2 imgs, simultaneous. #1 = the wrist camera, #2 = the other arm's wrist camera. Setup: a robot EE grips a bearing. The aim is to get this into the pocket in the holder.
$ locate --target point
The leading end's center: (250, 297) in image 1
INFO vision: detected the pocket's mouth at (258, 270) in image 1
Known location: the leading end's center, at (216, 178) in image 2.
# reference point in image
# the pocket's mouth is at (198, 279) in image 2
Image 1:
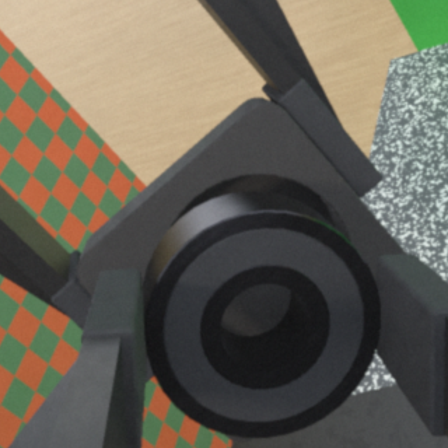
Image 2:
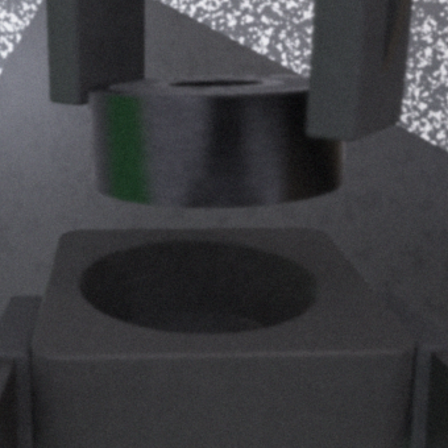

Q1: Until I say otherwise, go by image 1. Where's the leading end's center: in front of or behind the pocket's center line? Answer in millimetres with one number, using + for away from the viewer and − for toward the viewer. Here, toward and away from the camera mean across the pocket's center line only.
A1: -1.9

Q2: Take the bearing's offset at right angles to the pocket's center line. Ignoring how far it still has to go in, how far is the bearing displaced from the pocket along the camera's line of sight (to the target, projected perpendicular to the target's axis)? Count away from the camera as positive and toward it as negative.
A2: -1.9 mm

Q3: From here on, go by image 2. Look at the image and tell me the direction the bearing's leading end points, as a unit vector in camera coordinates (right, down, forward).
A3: [0.03, 0.97, 0.23]

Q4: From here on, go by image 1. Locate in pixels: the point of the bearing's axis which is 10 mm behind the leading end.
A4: (259, 315)

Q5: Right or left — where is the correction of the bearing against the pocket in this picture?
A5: Right

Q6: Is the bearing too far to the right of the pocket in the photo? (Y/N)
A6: N

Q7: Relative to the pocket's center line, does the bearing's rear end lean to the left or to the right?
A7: Right

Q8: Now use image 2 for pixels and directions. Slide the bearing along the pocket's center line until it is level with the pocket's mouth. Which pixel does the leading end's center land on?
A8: (213, 286)

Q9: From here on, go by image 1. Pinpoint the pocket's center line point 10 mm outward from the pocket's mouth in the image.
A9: (263, 284)

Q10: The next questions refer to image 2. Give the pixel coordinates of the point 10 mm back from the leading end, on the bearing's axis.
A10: (216, 119)

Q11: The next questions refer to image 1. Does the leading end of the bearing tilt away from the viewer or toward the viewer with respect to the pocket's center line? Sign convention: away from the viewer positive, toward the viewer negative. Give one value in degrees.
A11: -2.3

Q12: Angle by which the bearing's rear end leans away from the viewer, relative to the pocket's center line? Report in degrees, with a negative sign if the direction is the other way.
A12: 2.3

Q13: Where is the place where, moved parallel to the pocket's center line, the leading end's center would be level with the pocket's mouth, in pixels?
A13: (240, 268)

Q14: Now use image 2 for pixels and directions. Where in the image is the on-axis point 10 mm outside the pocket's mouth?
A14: (199, 226)

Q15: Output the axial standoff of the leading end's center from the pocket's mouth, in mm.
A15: 19.4 mm
